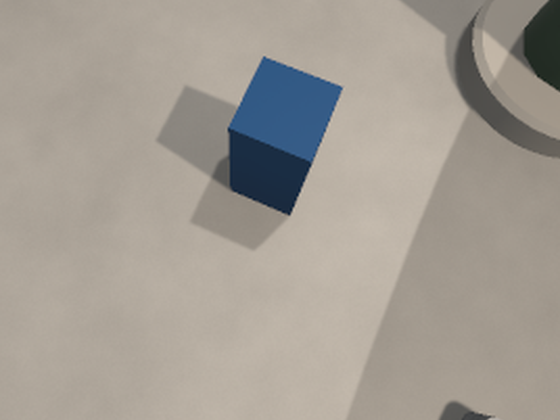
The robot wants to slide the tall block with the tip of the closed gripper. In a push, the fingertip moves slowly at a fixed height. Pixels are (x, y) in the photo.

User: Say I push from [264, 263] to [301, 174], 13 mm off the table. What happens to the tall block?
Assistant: It slides, and turns counterclockwise by about 50° (seen from above).
